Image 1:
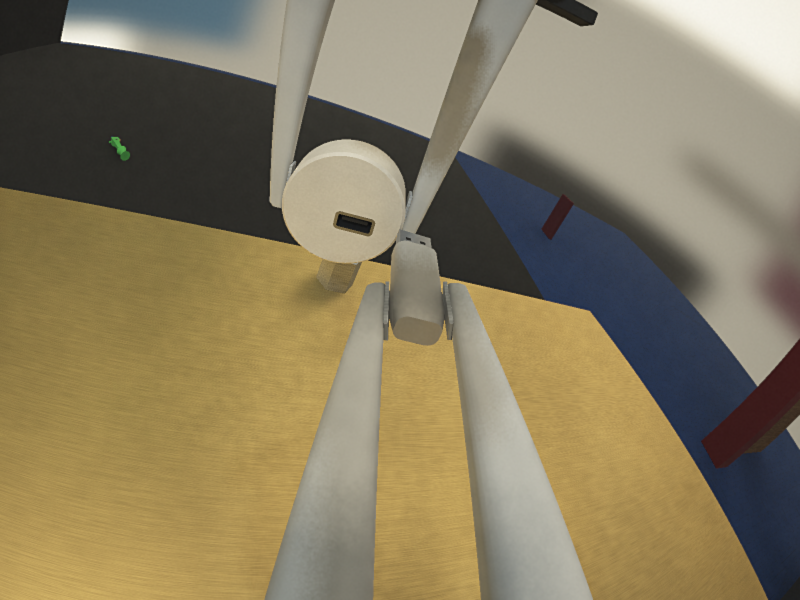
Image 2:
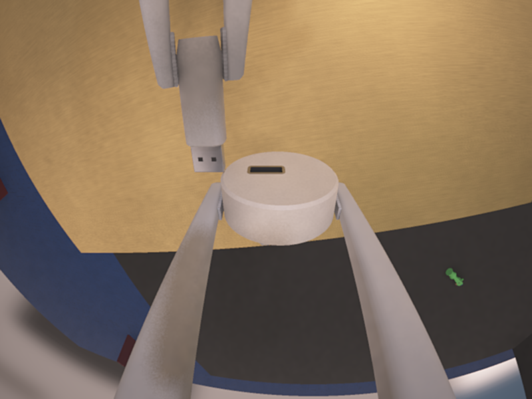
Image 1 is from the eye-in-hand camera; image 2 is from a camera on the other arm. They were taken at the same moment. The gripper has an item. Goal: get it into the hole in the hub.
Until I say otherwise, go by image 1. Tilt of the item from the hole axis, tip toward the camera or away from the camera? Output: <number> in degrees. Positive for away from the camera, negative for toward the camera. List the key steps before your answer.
If it were straight, the item would be seen about 31° from end-on
It's seen about 29° from end-on
Its tail end leans 31 - 29 = 2° toward the camera, so its tip points away from the camera
=> 2

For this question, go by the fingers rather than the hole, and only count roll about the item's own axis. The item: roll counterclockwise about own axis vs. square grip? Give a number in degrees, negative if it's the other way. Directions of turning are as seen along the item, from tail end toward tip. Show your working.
Across its tip, its midline runs from (397, 234) to (428, 243)
Square in the fingers, that would run from (396, 238) to (429, 238)
So it's rolled about 18° clockwise
=> -18

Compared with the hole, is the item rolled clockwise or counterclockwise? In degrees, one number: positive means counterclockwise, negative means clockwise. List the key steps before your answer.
Across its tip, its midline runs from (397, 234) to (428, 243)
Matched to the hole, that would run from (397, 234) to (428, 242)
So it's rolled about 1° clockwise
=> -1

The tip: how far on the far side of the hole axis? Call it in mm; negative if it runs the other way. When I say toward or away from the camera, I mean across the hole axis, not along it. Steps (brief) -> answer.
Image 1: tip at (413, 238), hole at (354, 223)
Image 2: tip at (210, 169), hole at (266, 169)
Let g be the gap along the axis, d the offset away from image 1's camera, and s the offset to the right in image 1
s ≈ 22.1 mm
In image 1 it looks 0.1 mm out along the axis: 0.49 g + 0.86 d - 0.14 s = 0.1
In image 2 it looks 0.3 mm out along the axis: 0.89 g + 0.44 d - 0.08 s = 0.3
Solving: g = 0.7 mm, d = 3.3 mm
=> 3.3
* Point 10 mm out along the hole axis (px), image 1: (350, 237)
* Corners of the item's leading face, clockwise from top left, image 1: (399, 228), (430, 238), (426, 248), (395, 239)
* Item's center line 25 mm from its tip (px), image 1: (415, 276)
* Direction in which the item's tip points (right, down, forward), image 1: [0.00, -0.58, 0.81]
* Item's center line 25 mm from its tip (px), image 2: (203, 108)
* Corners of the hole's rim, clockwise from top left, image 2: (250, 166), (282, 166), (282, 172), (249, 172)
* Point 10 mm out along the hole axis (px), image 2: (266, 146)
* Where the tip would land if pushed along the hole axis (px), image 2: (210, 170)
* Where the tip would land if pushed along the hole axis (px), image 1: (413, 237)
